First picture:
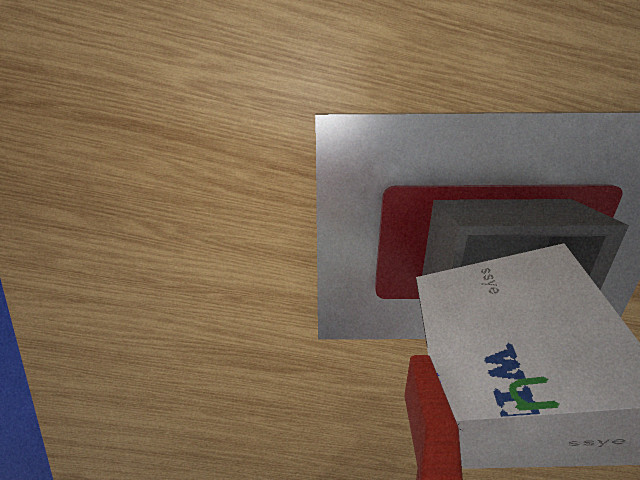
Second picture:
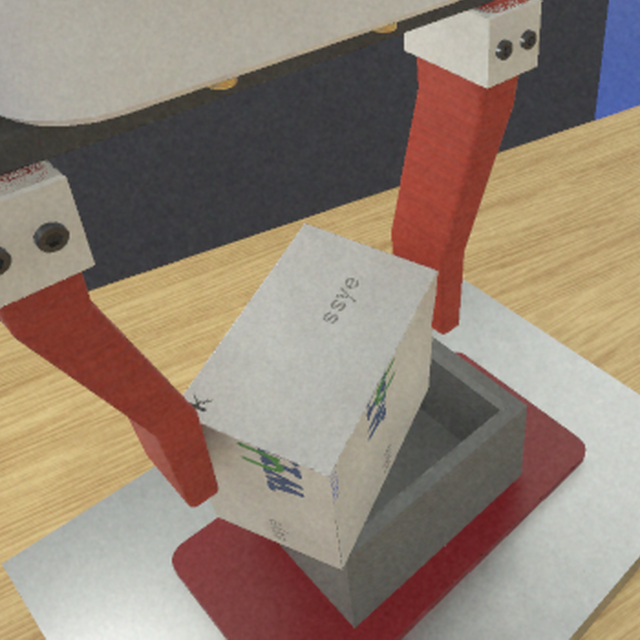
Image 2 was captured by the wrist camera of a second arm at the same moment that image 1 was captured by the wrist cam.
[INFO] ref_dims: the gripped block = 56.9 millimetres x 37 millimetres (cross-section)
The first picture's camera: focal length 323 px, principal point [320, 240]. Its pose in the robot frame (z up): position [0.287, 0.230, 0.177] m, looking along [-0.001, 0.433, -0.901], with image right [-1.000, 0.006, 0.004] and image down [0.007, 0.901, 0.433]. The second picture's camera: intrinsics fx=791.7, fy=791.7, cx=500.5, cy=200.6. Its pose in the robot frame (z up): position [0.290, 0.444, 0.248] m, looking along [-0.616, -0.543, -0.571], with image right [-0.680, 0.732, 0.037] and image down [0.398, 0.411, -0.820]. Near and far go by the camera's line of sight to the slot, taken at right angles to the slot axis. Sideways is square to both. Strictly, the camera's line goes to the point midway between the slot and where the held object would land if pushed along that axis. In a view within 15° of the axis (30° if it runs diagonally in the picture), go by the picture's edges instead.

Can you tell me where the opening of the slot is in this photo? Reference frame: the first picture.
[527, 278]

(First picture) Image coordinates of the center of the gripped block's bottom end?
[491, 290]

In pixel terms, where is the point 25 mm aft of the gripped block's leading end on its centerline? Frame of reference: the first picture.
[510, 338]

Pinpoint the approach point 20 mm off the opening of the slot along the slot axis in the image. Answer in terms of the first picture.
[556, 304]

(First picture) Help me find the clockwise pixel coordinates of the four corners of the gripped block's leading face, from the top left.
[415, 276], [563, 242], [566, 304], [435, 327]

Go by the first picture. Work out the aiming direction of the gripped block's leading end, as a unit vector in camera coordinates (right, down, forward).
[0.12, -0.61, 0.78]

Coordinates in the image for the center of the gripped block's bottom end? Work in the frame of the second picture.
[330, 448]

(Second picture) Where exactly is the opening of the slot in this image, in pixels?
[385, 424]

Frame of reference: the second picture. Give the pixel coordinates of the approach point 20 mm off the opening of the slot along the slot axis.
[382, 379]

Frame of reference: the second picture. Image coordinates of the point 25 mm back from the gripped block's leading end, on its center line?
[325, 408]

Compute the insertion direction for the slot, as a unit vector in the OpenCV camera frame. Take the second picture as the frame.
[-0.04, 0.82, 0.57]

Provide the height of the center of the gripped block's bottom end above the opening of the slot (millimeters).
8.6

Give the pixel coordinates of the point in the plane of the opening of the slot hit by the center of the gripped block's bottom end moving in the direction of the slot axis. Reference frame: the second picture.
[332, 467]

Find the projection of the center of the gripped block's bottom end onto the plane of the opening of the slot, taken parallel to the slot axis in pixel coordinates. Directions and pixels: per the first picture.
[482, 280]

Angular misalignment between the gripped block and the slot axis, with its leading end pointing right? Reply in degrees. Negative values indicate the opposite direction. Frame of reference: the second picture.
-1

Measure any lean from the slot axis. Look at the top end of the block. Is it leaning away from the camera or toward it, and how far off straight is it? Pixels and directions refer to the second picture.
Toward the camera, 14 degrees

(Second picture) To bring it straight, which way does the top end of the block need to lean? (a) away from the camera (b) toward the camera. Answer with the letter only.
a

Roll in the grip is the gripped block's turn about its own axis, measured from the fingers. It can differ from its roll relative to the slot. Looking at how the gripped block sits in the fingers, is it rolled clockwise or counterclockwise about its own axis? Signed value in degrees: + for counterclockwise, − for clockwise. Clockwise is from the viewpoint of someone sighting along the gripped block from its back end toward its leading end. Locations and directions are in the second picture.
+25

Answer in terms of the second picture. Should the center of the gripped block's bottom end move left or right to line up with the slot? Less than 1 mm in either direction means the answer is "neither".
right

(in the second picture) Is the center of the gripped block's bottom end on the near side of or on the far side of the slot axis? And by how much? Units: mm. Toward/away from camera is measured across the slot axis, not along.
12.7 mm to the near side

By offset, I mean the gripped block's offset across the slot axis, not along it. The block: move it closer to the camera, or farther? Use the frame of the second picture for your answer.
Farther

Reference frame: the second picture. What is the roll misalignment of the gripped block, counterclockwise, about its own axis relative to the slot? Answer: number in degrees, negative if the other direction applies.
+24

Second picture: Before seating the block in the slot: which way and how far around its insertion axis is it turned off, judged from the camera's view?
counterclockwise 24°

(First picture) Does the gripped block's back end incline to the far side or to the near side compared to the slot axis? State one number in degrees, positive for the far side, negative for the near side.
+3

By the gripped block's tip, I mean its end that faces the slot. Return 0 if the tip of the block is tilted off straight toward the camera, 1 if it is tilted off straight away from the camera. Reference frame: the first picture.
0
